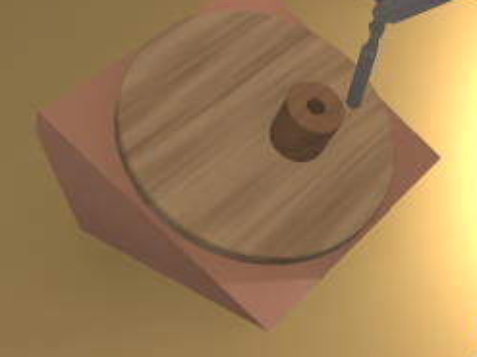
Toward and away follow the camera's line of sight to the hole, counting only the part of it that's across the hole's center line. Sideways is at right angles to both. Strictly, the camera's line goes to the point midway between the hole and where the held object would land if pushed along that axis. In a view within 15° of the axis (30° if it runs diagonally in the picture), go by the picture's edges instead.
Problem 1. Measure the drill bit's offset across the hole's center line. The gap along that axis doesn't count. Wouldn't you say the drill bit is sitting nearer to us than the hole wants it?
No

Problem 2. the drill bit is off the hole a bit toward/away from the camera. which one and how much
away, 7.4 mm

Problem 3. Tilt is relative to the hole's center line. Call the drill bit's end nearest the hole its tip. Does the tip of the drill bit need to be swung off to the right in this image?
No.

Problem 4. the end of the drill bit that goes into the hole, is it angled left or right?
right

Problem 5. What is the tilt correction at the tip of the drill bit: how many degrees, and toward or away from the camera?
8° toward the camera

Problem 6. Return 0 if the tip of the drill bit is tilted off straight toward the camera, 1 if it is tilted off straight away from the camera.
1

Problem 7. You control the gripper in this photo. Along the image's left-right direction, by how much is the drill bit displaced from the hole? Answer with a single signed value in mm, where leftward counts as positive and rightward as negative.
-7.5 mm

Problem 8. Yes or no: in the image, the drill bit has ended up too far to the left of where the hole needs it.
No

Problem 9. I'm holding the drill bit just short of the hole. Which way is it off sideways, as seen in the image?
Right.
